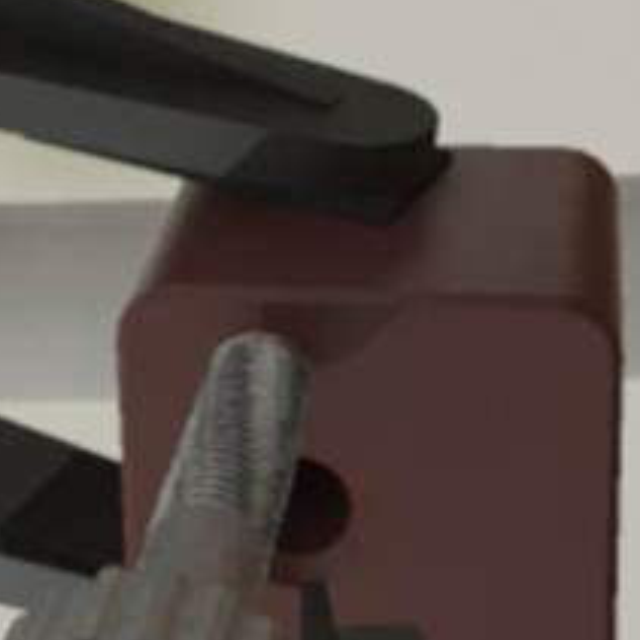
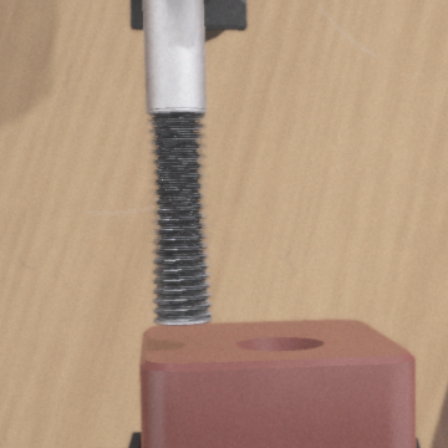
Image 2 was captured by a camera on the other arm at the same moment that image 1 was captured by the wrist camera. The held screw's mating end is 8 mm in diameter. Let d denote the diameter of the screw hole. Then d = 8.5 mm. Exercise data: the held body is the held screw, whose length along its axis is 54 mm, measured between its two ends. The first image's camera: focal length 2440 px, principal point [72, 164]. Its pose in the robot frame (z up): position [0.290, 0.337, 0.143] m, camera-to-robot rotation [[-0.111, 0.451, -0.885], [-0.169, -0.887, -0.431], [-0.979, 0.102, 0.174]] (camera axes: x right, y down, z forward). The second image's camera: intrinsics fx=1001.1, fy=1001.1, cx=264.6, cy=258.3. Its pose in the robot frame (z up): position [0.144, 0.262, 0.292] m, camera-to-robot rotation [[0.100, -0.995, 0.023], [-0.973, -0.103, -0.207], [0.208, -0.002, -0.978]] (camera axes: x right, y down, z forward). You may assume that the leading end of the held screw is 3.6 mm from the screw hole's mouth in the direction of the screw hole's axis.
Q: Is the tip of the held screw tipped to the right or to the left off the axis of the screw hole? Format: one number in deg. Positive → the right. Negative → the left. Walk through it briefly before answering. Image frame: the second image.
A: Tip at [182, 322]
30 mm back along its center line: [175, 89]
If it were straight, that would be at [177, 89]
The difference has a component of 1.4 px to the left
At about 7.83 px/mm, that's 1.4 / 7.83 = 0.2 mm
Its rear end leans asin(0.2 / 30) = 0° that way
Answer: 0

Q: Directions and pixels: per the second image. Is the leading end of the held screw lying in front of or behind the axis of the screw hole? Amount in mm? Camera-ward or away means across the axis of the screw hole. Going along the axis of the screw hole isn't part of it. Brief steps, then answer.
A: The second image: tip at [182, 322], screw hole at [279, 343]
The first image: tip at [261, 380], screw hole at [294, 517]
Let g be the gap along the axis, d the offset away from the second image's camera, and s the offset to the right in the second image
s ≈ -12.6 mm
In the second image it looks 3.0 mm out along the axis: 0.99 g + 0.15 d + 0.01 s = 3.0
In the first image it looks -4.7 mm across the axis (right is positive): 0.99 d + 0.16 s = -4.7
Solving: g = 3.6 mm, d = -2.7 mm
Answer: 2.7 mm in front
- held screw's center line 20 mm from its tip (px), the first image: [221, 507]
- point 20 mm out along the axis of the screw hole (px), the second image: [276, 193]
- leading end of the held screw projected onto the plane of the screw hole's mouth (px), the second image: [183, 349]
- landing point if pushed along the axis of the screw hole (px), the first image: [267, 360]
